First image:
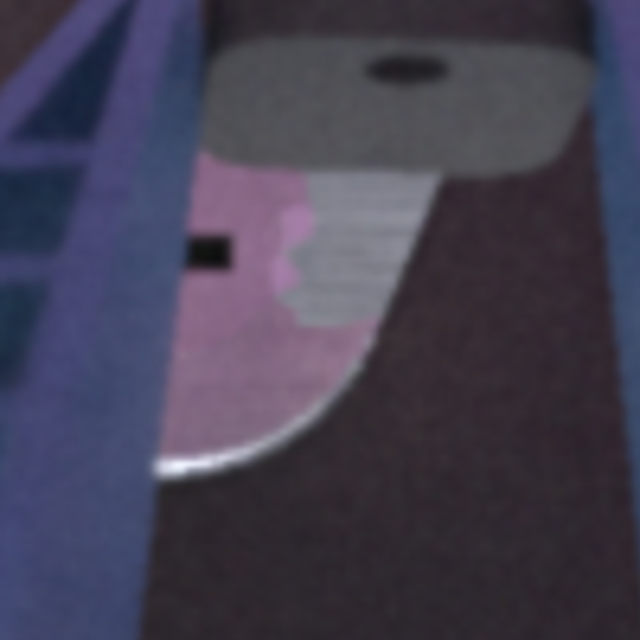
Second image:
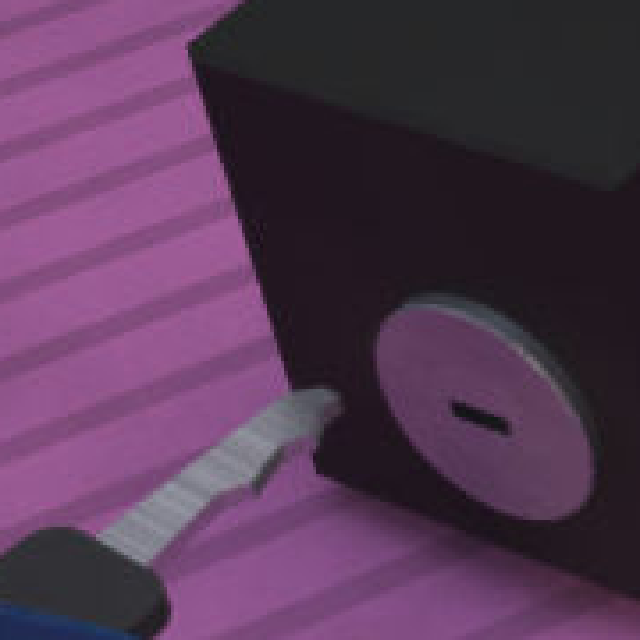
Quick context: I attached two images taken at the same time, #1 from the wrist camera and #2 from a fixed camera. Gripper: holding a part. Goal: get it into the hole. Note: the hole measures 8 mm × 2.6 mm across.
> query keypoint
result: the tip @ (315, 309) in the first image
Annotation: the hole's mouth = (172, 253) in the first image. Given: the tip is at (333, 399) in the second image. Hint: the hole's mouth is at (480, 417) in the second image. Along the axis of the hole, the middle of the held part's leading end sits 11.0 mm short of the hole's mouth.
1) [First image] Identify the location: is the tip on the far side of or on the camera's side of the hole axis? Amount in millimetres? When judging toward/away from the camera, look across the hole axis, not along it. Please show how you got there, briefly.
The first image: tip at (315, 309), hole at (172, 253)
The second image: tip at (333, 399), hole at (480, 417)
Let g be the gap along the axis, d the offset away from the first image's camera, and s the offset to the right in the first image
s ≈ 8.7 mm
In the first image it looks -4.5 mm out along the axis: 0.33 g + 0.94 d - 0.07 s = -4.5
In the second image it looks 9.3 mm out along the axis: 0.84 g + 0.39 d + 0.38 s = 9.3
Solving: g = 10.8 mm, d = -7.9 mm
Final answer: Camera's side, 7.9 mm

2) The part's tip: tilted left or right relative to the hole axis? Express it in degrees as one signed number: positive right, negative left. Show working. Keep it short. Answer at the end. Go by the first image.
Tip at (315, 309)
30 mm back along its center line: (372, 139)
If it were straight, that would be at (318, 124)
The difference has a component of 53.1 px right
At about 19.62 px/mm, that's 53.1 / 19.62 = 2.7 mm
Its back end leans asin(2.7 / 30) = 5° that way, so its tip points left
Final answer: -5

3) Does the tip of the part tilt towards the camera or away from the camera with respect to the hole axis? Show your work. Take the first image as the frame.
If it were straight, the part would be seen about 18° from end-on
It's seen about 17° from end-on
Its back end leans 18 - 17 = 1° towards the camera, so its tip points away from the camera
Final answer: Away

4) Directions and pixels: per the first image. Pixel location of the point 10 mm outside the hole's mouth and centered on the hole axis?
(165, 199)

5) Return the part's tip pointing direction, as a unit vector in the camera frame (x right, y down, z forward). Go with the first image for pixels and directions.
[-0.18, 0.43, 0.89]

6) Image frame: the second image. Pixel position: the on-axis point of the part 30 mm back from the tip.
(116, 566)

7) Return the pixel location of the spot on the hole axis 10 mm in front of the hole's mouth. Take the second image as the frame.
(423, 474)

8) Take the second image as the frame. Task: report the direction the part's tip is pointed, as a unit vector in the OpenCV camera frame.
[0.60, -0.61, 0.51]

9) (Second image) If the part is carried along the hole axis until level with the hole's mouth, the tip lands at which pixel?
(398, 337)

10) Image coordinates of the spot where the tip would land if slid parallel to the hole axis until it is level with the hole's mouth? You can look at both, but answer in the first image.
(314, 364)

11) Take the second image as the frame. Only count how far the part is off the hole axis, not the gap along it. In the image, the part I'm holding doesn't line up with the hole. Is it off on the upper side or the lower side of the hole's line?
upper
